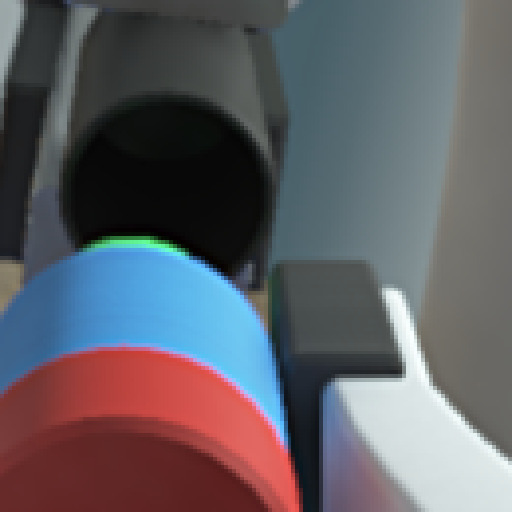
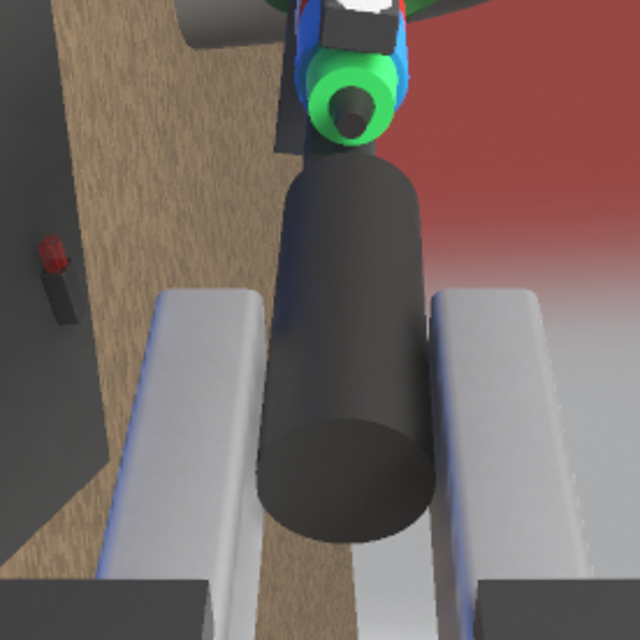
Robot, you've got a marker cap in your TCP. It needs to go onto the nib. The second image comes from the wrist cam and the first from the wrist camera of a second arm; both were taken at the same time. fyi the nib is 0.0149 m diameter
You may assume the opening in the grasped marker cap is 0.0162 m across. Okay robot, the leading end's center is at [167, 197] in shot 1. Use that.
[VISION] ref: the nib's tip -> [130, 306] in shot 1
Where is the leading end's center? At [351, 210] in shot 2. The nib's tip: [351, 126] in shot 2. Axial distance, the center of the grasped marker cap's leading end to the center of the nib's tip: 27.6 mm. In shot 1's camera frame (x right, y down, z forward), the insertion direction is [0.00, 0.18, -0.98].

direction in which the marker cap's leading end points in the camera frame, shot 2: [0.01, -0.63, 0.77]
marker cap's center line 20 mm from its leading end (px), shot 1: [166, 136]
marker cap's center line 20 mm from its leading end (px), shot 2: [349, 302]

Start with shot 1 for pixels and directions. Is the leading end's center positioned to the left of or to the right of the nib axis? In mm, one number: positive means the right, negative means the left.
2.7

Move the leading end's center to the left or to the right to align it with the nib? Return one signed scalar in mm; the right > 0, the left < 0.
-2.7
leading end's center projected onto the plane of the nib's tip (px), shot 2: [352, 110]
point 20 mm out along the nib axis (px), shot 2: [351, 196]
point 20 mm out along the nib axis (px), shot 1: [133, 221]

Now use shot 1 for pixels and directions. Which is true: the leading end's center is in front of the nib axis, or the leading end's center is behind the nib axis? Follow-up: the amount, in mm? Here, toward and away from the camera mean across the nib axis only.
0.2 mm behind

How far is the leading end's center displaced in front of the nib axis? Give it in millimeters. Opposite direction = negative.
-0.2
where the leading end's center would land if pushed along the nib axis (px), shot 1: [169, 309]

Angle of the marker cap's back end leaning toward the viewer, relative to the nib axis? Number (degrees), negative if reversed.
-1
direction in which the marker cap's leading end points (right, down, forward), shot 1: [0.00, 0.17, -0.99]

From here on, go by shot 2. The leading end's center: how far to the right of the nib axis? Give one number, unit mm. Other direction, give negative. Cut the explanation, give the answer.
0.1
